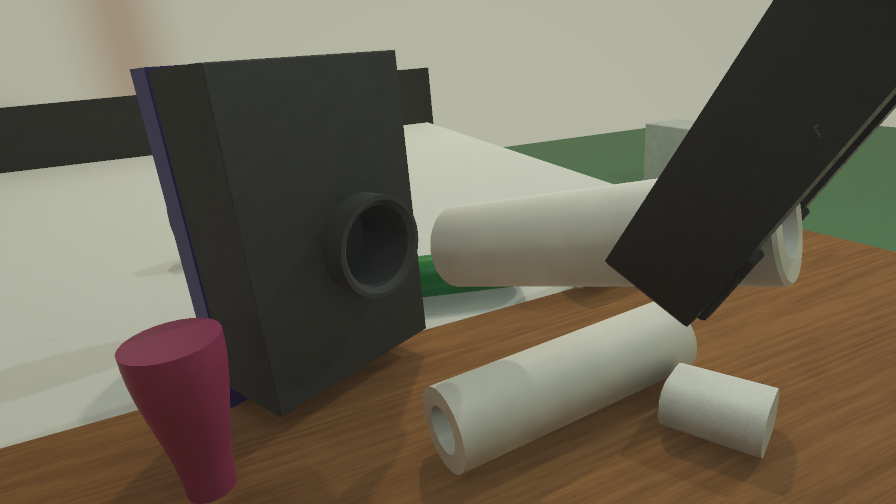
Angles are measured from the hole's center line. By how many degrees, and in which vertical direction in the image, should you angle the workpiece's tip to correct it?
11° up
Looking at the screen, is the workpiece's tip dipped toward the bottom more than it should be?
Yes
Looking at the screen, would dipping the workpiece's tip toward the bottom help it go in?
No
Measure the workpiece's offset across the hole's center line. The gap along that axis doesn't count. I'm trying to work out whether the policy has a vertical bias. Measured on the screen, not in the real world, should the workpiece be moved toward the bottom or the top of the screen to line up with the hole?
Bottom
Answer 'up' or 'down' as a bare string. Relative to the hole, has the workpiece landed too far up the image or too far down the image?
up
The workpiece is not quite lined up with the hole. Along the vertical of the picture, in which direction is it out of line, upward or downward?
Upward
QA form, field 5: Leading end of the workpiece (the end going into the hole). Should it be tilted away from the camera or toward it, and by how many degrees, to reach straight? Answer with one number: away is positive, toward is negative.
-5°
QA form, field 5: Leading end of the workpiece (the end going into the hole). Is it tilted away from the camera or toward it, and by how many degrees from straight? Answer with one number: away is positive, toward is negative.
5°
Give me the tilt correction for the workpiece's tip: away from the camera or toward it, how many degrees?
Toward the camera, 5°
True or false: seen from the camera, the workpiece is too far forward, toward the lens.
False
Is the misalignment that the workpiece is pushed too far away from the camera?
Yes
